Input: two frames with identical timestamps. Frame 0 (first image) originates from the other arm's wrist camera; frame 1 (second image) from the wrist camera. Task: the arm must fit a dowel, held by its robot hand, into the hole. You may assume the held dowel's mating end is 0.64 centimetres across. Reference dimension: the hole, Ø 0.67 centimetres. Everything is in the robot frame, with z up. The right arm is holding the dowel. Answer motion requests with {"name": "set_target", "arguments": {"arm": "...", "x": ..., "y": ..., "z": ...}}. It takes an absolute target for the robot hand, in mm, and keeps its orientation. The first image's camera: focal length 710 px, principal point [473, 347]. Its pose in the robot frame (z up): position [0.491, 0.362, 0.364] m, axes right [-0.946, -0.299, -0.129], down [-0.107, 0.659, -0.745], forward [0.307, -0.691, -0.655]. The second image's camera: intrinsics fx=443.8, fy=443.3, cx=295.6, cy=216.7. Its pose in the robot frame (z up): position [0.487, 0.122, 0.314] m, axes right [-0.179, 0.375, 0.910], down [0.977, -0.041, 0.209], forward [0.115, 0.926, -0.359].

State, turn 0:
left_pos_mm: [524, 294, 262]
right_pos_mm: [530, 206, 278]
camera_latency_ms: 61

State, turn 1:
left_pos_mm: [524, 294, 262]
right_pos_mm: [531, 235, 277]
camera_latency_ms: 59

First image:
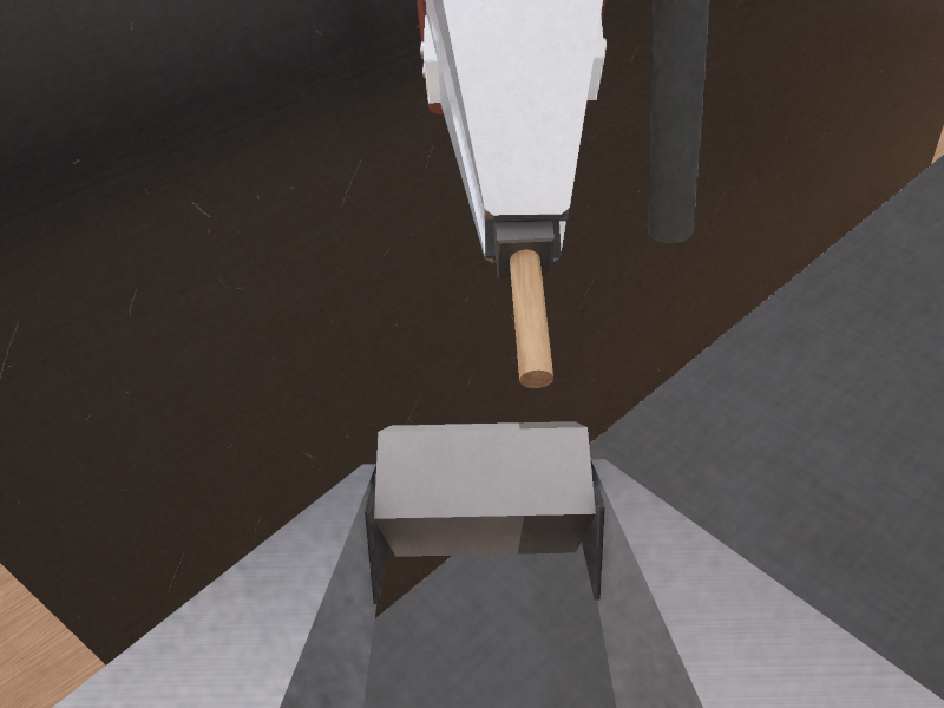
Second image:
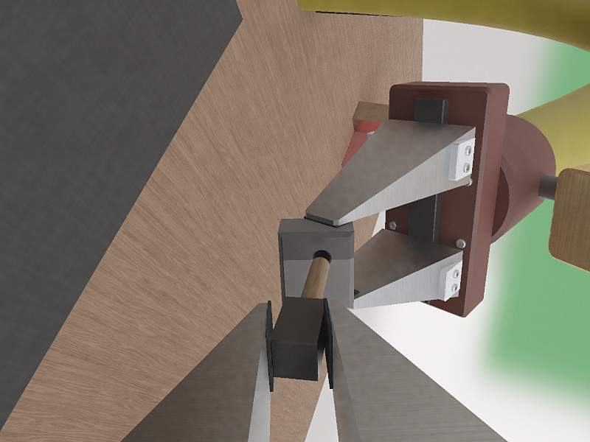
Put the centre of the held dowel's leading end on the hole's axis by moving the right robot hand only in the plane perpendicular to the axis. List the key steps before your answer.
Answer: Now at [531, 235, 277]
Move by [4, 1, 1]
x: 531 + 4 = 535
y: 235 + 1 = 236
z: 277 + 1 = 278
Answer: {"name": "set_target", "arguments": {"arm": "right", "x": 535, "y": 236, "z": 278}}

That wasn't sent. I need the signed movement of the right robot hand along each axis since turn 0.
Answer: [1, 29, -1]
